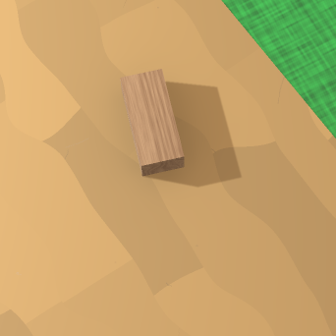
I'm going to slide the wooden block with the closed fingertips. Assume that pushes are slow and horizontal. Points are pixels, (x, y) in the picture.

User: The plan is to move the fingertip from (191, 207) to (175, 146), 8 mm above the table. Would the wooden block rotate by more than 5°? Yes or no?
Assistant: Yes
